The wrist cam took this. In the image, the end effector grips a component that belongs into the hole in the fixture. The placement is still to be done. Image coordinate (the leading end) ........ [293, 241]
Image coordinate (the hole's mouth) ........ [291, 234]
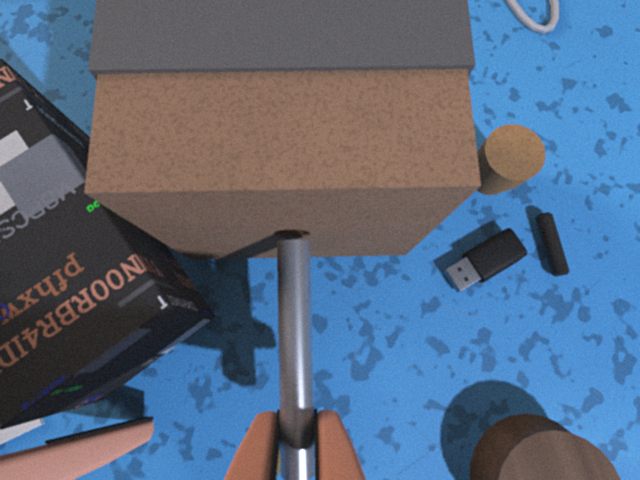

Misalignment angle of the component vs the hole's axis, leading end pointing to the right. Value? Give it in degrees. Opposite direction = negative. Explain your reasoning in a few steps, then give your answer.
Leading end at [293, 241]
50 mm back along its center line: [296, 381]
If it were straight, that would be at [294, 384]
The difference has a component of 1.8 px to the right
At about 2.88 px/mm, that's 1.8 / 2.88 = 0.6 mm
Its back end leans asin(0.6 / 50) = 1° that way, so its leading end points to the left
=> -1

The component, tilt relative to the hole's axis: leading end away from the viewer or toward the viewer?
Toward

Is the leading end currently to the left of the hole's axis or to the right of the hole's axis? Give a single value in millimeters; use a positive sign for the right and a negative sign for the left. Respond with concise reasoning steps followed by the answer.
Leading end at [293, 241], hole at [291, 234]
Gap along the axis ≈ 2.9 mm
Pushed straight in, it lands at [293, 233]
Its miss has a component of 1.9 px to the right
Scale that way ≈ 2.71 px/mm
Offset = 1.9 / 2.71 = 0.7 mm
=> 0.7
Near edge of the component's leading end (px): [293, 239]
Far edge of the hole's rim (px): [291, 237]
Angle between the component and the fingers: 66°
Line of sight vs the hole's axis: 76°
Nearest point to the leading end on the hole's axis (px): [291, 241]
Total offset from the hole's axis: 0.7 mm
